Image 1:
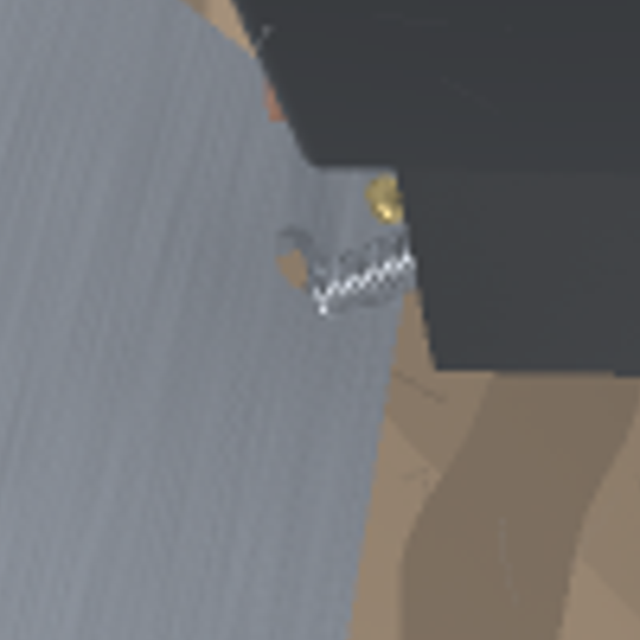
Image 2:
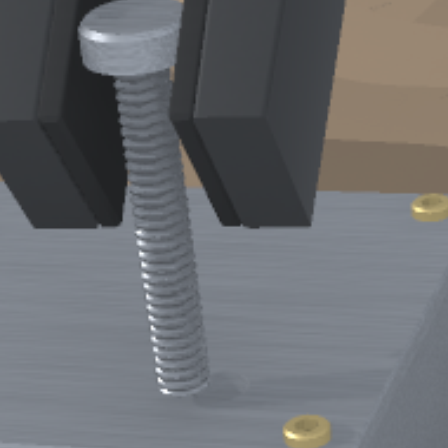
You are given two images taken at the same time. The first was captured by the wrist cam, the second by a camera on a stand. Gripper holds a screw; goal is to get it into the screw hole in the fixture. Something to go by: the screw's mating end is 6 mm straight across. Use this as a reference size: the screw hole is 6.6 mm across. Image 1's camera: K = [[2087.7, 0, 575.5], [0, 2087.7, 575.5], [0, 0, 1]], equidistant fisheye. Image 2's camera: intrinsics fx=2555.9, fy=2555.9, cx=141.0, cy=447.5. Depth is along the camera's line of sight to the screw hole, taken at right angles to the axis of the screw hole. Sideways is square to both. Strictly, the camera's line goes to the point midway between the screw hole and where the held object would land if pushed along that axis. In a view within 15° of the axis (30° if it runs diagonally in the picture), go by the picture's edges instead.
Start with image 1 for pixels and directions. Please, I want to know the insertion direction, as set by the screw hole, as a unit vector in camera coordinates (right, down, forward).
[-0.79, 0.20, 0.58]
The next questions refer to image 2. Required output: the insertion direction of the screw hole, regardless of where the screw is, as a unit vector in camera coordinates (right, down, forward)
[0.13, 0.86, 0.50]
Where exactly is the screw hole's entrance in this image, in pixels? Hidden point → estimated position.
[219, 386]
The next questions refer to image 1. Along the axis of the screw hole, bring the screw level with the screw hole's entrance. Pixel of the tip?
[316, 296]
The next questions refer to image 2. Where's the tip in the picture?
[184, 384]
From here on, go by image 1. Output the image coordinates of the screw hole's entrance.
[298, 257]
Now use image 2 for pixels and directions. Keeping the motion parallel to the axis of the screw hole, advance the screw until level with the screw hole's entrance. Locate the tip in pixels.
[186, 399]
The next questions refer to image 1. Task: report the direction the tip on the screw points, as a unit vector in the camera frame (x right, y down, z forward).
[-0.79, 0.20, 0.58]
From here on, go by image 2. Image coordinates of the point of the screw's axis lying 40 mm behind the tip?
[136, 33]
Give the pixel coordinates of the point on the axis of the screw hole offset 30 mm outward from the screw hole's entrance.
[186, 130]
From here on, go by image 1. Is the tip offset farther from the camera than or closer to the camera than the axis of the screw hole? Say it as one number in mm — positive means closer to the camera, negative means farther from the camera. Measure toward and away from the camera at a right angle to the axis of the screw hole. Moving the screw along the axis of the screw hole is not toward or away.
0
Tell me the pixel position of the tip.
[329, 291]
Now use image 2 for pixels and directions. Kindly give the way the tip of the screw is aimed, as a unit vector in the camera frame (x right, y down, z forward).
[0.13, 0.86, 0.50]
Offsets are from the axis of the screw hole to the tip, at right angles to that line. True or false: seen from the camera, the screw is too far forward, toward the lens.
True
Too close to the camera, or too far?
Too close.
